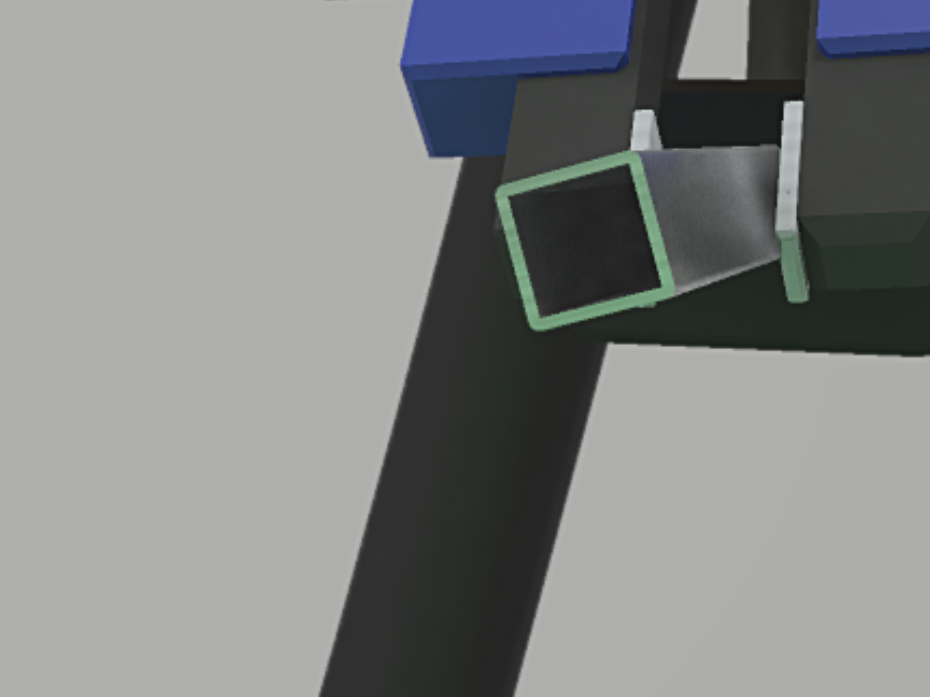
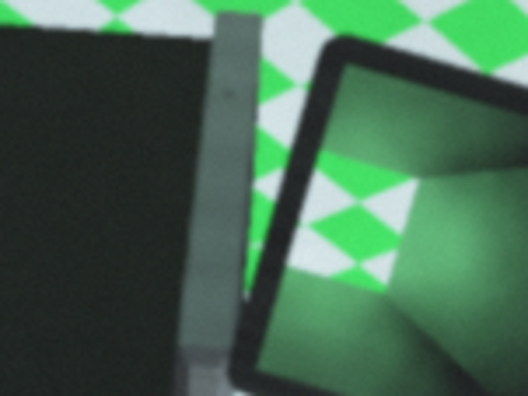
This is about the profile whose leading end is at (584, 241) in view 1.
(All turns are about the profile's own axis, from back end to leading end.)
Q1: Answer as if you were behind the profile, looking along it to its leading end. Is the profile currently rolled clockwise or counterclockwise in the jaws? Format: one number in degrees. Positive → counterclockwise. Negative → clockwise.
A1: -12.3
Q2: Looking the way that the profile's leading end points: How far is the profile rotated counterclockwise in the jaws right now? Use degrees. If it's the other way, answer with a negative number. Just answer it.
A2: -12.3
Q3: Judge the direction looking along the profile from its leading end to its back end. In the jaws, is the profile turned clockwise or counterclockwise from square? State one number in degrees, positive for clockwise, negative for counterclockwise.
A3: -12.3
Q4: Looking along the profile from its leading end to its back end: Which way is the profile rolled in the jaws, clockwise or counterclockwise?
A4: counterclockwise
